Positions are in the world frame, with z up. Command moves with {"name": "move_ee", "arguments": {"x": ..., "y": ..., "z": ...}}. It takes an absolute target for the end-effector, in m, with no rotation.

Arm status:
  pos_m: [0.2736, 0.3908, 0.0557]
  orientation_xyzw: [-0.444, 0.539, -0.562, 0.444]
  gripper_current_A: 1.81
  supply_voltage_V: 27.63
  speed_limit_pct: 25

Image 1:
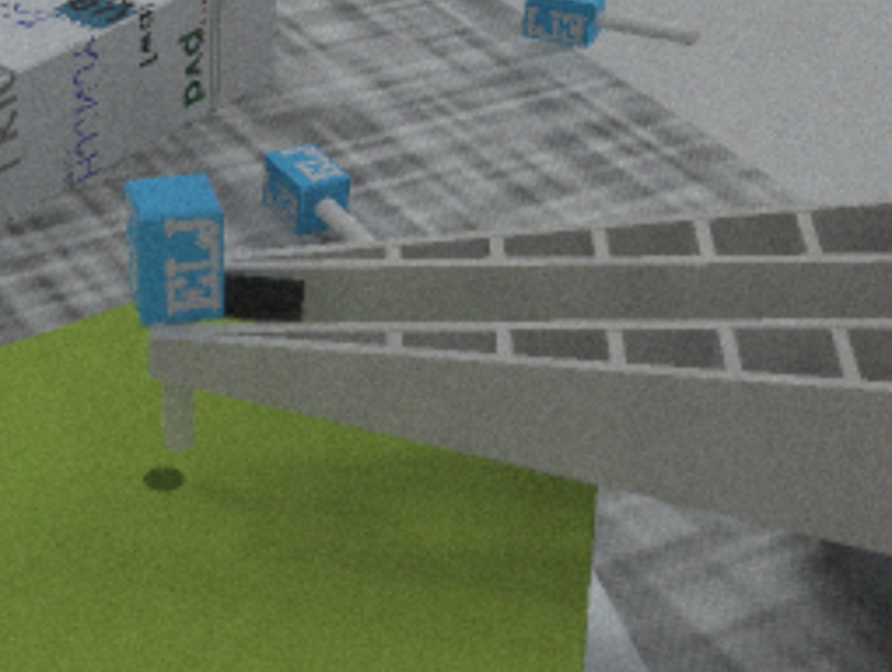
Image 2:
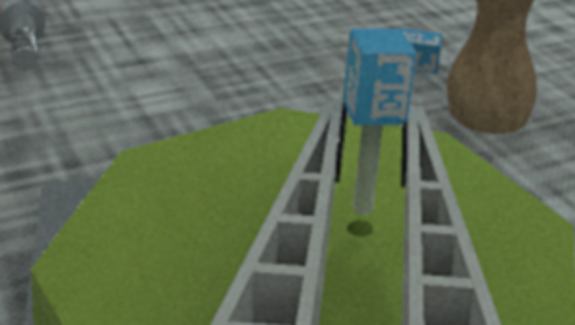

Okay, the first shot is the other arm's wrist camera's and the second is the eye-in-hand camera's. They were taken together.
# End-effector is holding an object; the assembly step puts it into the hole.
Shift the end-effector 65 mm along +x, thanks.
{"name": "move_ee", "arguments": {"x": 0.3386, "y": 0.3908, "z": 0.0557}}
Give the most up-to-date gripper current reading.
1.81 A
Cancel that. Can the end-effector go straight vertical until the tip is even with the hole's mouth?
{"name": "move_ee", "arguments": {"x": 0.2736, "y": 0.3908, "z": 0.0507}}
